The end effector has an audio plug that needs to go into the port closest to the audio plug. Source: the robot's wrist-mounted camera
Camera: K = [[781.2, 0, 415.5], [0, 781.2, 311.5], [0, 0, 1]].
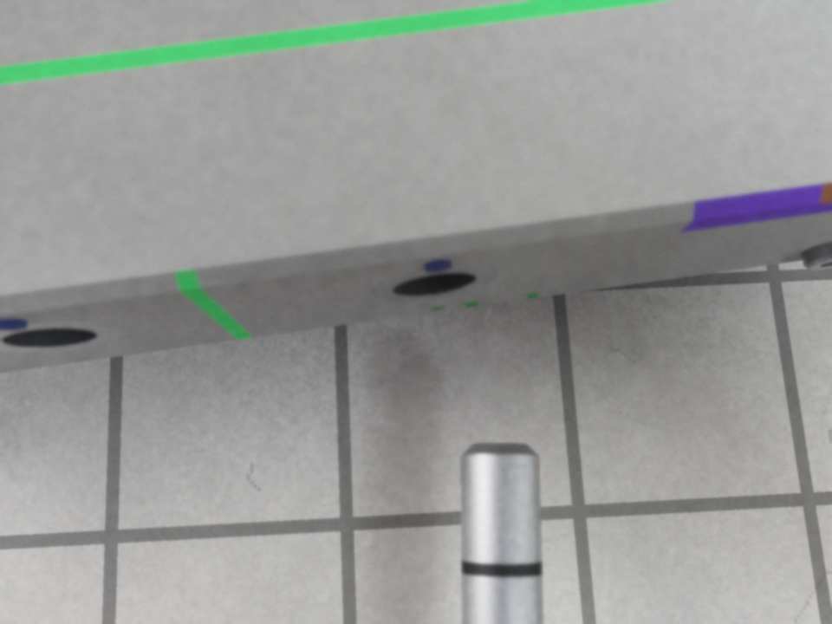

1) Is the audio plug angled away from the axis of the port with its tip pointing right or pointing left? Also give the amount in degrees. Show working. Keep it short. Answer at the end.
Tip at (499, 444)
10 mm back along its center line: (501, 573)
If it were straight, that would be at (520, 571)
The difference has a component of 19.2 px left
At about 12.75 px/mm, that's 19.2 / 12.75 = 1.5 mm
Its tail end leans asin(1.5 / 10) = 9° that way, so its tip points right
Answer: Right, 9°
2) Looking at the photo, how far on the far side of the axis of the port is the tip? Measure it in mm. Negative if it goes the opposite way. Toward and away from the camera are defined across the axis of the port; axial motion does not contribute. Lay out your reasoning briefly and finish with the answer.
Tip at (499, 444), port at (434, 284)
Gap along the axis ≈ 13.0 mm
Pushed straight in, it lands at (474, 290)
Its miss has a component of 12.0 px away from the camera
Scale that way ≈ 2.8 px/mm
Offset = 12.0 / 2.8 = 4.3 mm
Answer: 4.3
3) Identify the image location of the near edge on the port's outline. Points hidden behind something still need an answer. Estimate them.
(431, 274)
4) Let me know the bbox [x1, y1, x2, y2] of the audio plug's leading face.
[472, 442, 527, 445]
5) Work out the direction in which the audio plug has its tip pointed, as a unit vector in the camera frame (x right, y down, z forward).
[0.01, -0.98, 0.22]
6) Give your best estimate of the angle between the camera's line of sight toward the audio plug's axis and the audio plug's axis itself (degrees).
87°
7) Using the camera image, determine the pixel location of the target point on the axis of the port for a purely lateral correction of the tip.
(459, 448)
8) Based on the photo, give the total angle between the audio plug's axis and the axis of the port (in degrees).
9°
